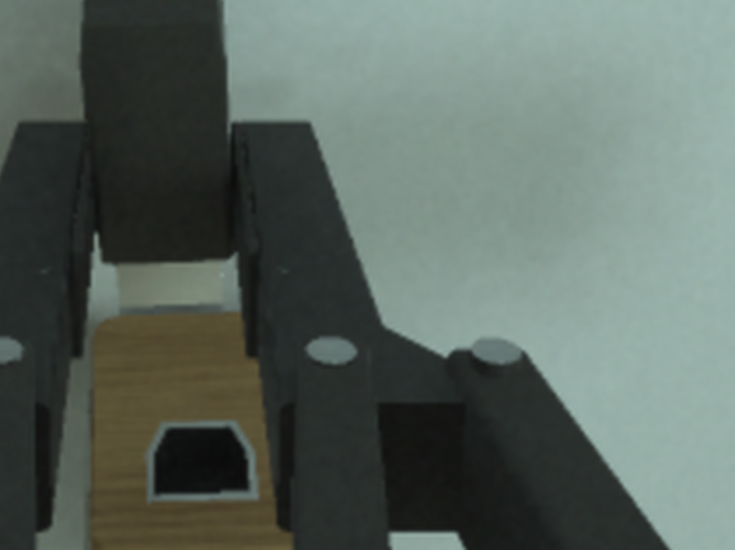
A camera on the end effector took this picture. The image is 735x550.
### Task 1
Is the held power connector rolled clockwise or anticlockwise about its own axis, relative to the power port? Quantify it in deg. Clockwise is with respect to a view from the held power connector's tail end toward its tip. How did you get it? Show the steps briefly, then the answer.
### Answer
Across its tip, its midline runs from (121, 276) to (221, 272)
Matched to the power port, that would run from (121, 277) to (221, 271)
So it's rolled about 1° clockwise
Final answer: Clockwise, 1°
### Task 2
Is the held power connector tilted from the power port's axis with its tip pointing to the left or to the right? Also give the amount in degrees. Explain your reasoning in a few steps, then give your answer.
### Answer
Tip at (171, 274)
30 mm back along its center line: (158, 103)
If it were straight, that would be at (168, 103)
The difference has a component of 10.2 px to the left
At about 7.94 px/mm, that's 10.2 / 7.94 = 1.3 mm
Its tail end leans asin(1.3 / 30) = 2° that way, so its tip points to the right
Final answer: Right, 2°
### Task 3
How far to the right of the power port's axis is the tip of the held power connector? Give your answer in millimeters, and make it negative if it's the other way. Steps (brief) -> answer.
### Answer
Tip at (171, 274), power port at (200, 459)
Gap along the axis ≈ 39.2 mm
Pushed straight in, it lands at (174, 462)
Its miss has a component of 26.6 px to the left
Scale that way ≈ 6.67 px/mm
Offset = 26.6 / 6.67 = 4.0 mm
Final answer: -4.0
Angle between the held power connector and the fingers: 71°
